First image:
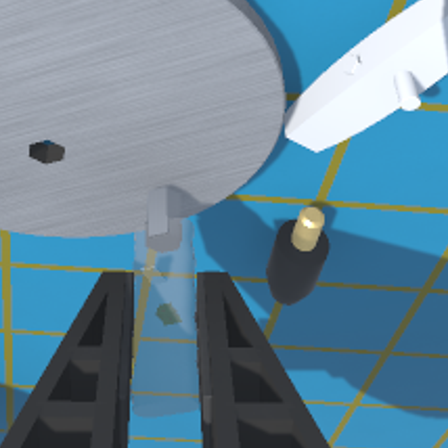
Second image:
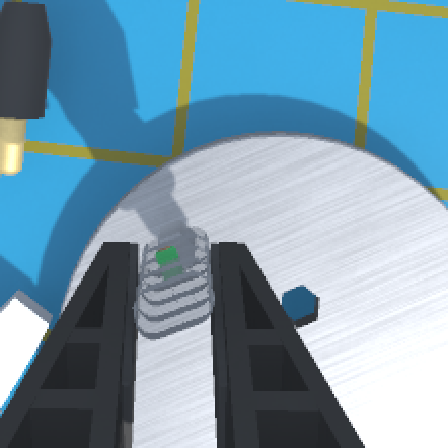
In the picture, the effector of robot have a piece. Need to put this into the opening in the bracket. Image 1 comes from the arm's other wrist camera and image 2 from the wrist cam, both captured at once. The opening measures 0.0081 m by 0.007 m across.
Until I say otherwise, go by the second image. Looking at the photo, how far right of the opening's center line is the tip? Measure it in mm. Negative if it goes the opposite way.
-19.6
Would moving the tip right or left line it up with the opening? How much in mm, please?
right, 19.6 mm
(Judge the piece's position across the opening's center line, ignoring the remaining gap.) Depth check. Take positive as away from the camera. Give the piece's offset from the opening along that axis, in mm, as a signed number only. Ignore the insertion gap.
-17.3
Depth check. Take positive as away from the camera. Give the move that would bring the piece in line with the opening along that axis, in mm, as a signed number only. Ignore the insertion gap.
+17.3
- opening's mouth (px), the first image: (46, 152)
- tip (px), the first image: (163, 196)
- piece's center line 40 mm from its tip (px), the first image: (165, 399)
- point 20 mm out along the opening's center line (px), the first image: (35, 243)
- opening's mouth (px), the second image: (300, 306)
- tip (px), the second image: (176, 239)
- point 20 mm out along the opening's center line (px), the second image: (315, 344)
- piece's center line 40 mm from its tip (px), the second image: (173, 309)
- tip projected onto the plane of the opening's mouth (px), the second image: (176, 237)
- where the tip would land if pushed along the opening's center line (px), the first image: (163, 189)
